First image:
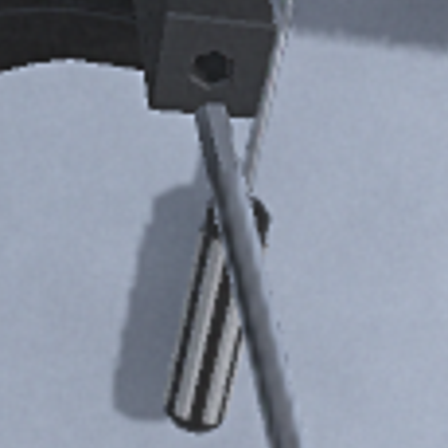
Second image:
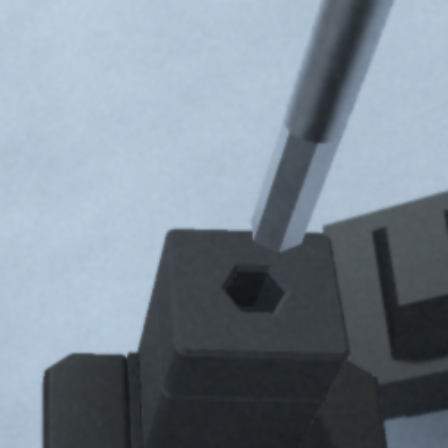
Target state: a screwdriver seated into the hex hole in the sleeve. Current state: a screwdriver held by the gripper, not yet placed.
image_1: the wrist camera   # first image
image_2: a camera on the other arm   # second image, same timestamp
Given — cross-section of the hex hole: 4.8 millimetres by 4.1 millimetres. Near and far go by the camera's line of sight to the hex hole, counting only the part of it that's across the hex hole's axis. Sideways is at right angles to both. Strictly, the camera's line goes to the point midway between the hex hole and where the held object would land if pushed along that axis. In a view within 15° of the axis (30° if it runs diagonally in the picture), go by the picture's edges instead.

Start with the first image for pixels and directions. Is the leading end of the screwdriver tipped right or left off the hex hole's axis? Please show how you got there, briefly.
Leading end at [211, 114]
30 mm back along its center line: [261, 333]
If it were straight, that would be at [247, 332]
The difference has a component of 14.6 px right
At about 9.82 px/mm, that's 14.6 / 9.82 = 1.5 mm
Its tail end leans asin(1.5 / 30) = 3° that way, so its leading end points left
Answer: left

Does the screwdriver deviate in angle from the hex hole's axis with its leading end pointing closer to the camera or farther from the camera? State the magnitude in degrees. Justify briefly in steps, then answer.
If it were straight, the screwdriver would be seen about 44° from end-on
It's seen about 45° from end-on
Its tail end leans 45 - 44 = 1° farther from the camera, so its leading end points closer to the camera
Answer: closer, 1 degree

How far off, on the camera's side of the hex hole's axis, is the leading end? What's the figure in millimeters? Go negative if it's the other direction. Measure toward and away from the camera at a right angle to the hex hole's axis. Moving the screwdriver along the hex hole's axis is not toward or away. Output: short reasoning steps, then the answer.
The first image: leading end at [211, 114], hex hole at [211, 70]
The second image: leading end at [275, 234], hex hole at [256, 288]
Let g be the gap along the axis, d the offset away from the first image's camera, and s the offset to the right in the first image
s ≈ -0.9 mm
In the first image it looks 4.4 mm out along the axis: 0.67 g + 0.74 d = 4.4
In the second image it looks -0.1 mm across the axis (right is positive): 0.79 d - 0.62 s = -0.1
Solving: g = 7.5 mm, d = -0.8 mm
Answer: 0.8
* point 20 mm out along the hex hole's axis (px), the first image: [234, 206]
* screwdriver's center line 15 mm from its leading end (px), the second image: [338, 55]
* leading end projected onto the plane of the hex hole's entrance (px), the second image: [250, 299]
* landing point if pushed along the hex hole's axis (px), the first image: [203, 65]

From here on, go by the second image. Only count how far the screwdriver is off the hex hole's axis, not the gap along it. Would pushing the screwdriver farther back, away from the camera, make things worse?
No

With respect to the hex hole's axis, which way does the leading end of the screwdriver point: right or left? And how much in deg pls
right, 1 degree
